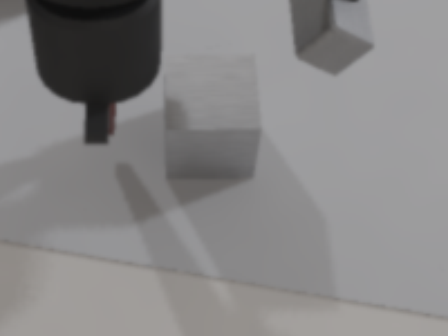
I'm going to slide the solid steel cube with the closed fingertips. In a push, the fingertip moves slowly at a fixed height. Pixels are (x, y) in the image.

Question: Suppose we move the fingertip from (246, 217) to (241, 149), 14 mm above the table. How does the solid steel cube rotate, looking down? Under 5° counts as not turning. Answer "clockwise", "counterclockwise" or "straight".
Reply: counterclockwise

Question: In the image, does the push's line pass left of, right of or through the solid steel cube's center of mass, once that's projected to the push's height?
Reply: Right of it

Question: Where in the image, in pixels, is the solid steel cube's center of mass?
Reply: (209, 117)

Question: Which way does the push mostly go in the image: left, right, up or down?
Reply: up
